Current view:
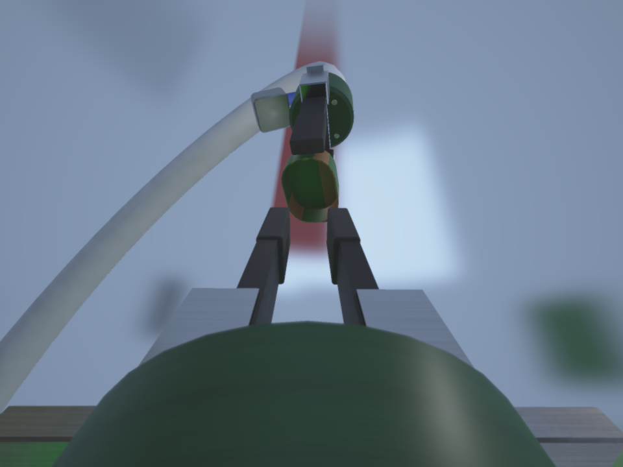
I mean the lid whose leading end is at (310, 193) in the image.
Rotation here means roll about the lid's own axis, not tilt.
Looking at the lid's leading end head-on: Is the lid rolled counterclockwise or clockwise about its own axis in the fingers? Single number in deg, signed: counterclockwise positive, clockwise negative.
4.4
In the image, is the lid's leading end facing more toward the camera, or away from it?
toward
